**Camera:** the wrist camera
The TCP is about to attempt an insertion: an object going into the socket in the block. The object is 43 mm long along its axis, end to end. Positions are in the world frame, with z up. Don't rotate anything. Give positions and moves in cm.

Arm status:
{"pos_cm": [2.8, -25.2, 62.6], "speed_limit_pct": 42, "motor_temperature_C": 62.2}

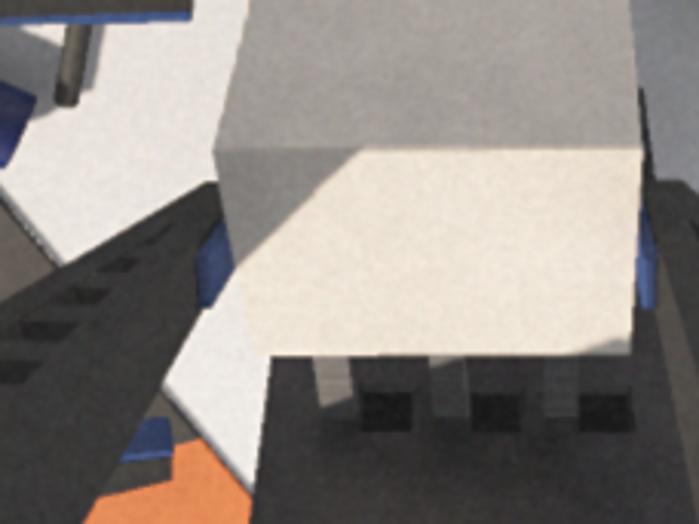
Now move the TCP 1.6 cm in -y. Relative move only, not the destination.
[0.0, -1.6, 0.0]
